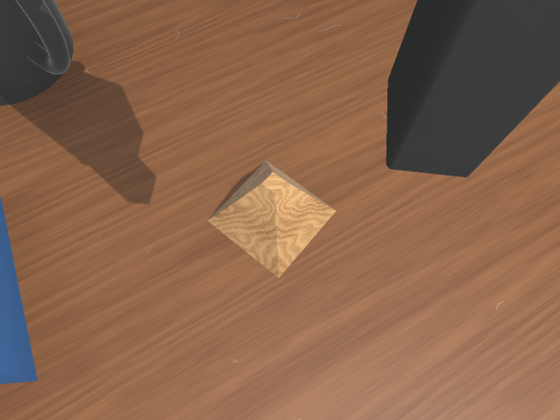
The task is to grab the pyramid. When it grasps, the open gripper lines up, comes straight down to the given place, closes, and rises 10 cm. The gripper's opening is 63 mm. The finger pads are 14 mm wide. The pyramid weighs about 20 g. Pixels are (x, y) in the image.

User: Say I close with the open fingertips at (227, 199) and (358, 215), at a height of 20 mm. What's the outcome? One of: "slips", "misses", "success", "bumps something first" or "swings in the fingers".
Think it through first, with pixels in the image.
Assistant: Way in: clear.
The fingers overlap it by 17 mm from their tips.
They meet a corner or a slope.
That's too steep for friction to hold.
Answer: slips
